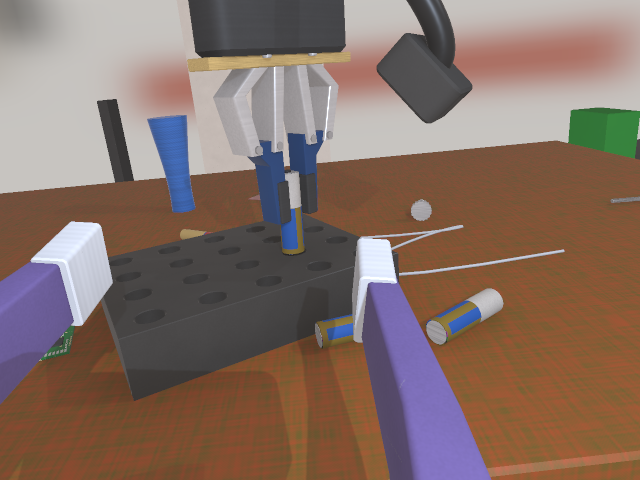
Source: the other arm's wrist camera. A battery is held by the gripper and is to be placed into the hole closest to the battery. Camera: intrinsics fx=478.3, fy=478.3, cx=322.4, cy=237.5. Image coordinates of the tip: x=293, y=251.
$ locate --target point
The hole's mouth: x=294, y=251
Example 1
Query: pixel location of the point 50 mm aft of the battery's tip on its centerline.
x=287, y=172

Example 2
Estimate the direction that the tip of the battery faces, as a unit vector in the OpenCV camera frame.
[0.06, 0.96, 0.27]

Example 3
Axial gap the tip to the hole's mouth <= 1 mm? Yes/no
Yes

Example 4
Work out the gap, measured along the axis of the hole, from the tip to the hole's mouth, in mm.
0.5 mm

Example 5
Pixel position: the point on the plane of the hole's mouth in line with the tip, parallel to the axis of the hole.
x=293, y=251

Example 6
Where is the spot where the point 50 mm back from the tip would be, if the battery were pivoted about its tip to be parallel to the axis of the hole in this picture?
x=284, y=173

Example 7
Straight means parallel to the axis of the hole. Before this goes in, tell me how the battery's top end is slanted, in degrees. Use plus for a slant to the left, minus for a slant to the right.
-1.6°

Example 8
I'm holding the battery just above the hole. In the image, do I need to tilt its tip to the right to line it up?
Yes

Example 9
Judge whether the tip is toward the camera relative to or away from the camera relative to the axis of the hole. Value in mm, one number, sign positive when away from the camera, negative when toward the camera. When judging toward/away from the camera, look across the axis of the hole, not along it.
-0.8
